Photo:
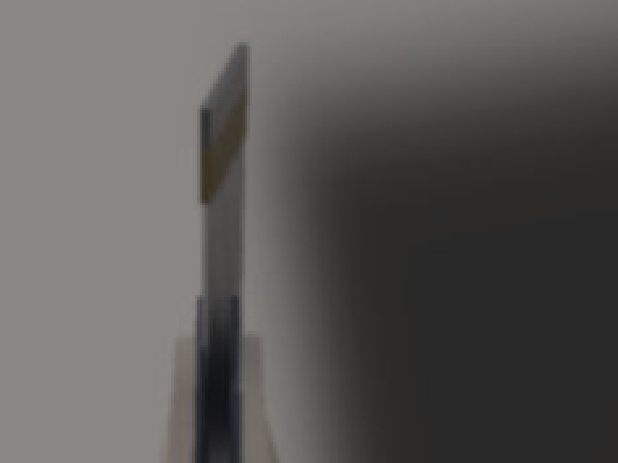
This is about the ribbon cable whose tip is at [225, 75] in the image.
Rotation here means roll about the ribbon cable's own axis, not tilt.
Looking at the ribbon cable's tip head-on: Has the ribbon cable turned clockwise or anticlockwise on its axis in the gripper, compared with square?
clockwise
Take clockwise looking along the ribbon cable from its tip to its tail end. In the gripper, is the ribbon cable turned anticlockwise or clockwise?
clockwise
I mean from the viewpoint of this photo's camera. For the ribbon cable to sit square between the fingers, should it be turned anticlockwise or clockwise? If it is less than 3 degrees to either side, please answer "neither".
anticlockwise
